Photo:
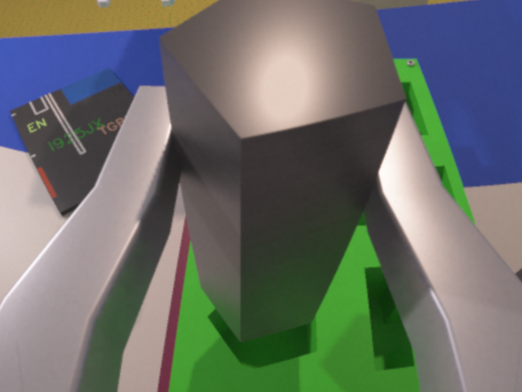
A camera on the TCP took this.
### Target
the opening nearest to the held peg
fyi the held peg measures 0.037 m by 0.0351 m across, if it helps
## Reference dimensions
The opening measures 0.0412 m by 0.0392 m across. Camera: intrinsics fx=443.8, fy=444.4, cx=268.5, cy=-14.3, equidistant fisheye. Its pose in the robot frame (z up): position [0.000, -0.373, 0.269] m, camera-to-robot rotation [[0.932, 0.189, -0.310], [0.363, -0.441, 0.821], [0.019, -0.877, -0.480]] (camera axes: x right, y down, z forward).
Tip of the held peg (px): (261, 290)
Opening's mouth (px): (267, 320)
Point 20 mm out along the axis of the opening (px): (268, 302)
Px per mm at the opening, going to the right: 2.8
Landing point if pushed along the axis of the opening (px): (261, 313)
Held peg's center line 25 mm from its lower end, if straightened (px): (261, 258)
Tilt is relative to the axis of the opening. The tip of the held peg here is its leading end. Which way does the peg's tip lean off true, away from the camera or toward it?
Away
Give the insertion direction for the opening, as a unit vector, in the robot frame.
[0.00, 0.00, -1.00]
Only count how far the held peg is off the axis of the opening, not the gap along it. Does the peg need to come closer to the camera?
Yes.
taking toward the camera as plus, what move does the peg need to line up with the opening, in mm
+2.6 mm
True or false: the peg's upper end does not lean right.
false
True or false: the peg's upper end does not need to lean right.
true
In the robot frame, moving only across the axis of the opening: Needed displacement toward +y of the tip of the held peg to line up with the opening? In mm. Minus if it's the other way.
-1.6
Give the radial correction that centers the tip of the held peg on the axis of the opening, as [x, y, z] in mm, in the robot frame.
[3.1, -1.6, 0.0]
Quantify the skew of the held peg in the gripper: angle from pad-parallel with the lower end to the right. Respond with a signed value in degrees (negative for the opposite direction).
-2.9
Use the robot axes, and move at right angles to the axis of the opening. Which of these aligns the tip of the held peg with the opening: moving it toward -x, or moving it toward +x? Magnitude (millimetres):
3.1 mm +x
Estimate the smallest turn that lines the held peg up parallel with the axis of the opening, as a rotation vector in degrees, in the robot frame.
[-1, -2, 0]
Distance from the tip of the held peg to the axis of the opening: 3.5 mm
